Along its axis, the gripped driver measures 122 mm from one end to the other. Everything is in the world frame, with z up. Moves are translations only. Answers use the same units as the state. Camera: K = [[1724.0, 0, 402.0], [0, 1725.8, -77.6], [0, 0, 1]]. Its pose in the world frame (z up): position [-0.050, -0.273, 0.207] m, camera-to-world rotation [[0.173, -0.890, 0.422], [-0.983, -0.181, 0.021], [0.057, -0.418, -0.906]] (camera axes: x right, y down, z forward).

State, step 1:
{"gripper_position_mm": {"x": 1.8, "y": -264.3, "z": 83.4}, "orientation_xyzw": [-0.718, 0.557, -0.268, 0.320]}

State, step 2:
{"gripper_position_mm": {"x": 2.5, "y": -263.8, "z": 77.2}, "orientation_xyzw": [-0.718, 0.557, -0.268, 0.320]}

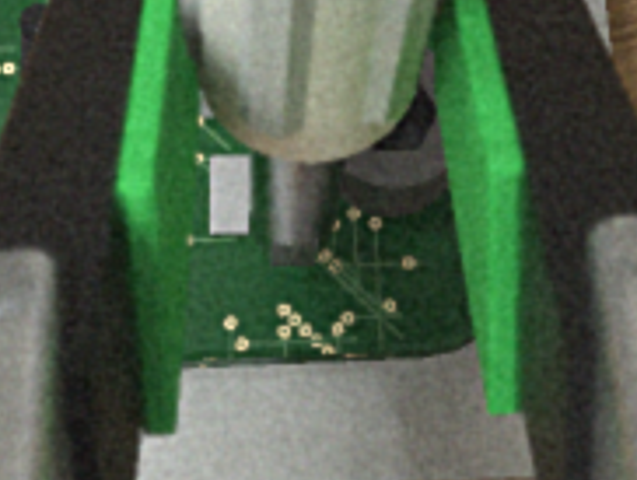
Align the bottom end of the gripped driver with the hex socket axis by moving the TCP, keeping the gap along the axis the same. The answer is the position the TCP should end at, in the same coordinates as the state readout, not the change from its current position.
{"x": 17.4, "y": -272.2, "z": 77.2}

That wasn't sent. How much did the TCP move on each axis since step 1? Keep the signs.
{"x": 0.7, "y": 0.5, "z": -6.2}

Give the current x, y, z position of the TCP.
{"x": 2.5, "y": -263.8, "z": 77.2}

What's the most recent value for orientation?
[-0.718, 0.557, -0.268, 0.320]
